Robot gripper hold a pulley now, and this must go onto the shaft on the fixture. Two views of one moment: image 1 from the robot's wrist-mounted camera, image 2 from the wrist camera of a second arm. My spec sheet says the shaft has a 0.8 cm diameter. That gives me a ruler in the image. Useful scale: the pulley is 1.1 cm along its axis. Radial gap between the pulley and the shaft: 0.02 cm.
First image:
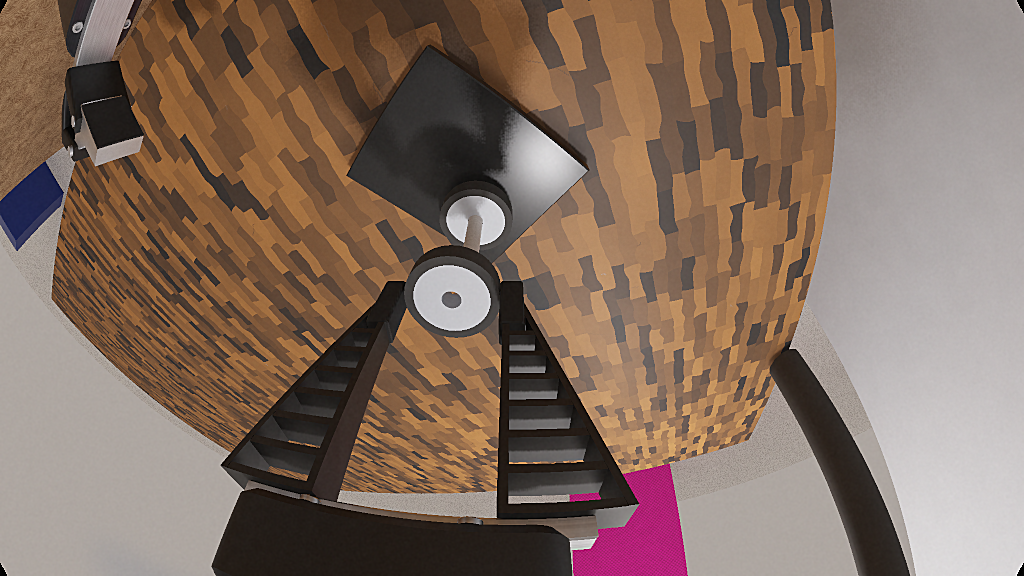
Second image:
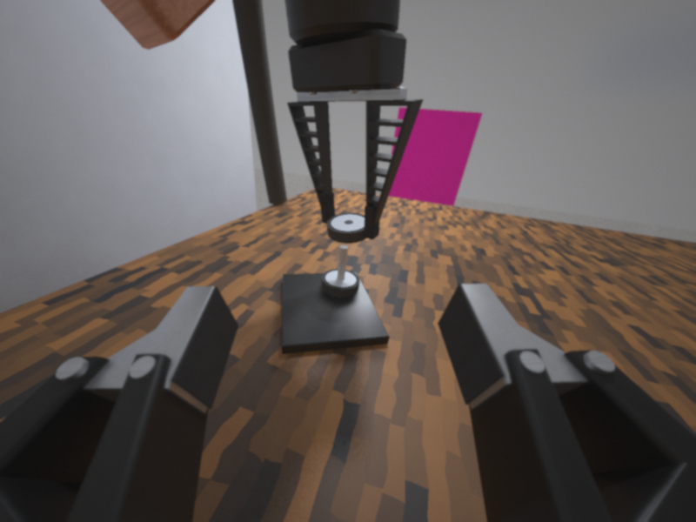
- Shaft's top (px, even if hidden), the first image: (468, 263)
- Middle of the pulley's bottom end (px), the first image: (454, 286)
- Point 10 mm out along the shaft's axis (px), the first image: (466, 277)
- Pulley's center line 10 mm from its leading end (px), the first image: (451, 298)
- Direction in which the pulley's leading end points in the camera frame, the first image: [0.00, -0.53, 0.85]
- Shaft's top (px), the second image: (344, 247)
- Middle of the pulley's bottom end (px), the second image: (349, 232)
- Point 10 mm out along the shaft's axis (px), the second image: (345, 237)
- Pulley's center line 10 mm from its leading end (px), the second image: (348, 223)
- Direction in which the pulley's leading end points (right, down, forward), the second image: [0.05, 0.80, 0.59]
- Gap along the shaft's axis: 17 mm
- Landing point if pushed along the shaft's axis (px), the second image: (347, 248)
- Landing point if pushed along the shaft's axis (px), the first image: (459, 262)
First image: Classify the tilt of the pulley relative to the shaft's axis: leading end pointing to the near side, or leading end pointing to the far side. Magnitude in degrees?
Far side, 11.4°
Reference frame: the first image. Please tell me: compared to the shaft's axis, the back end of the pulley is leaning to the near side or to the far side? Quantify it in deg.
Near side, 11.4°
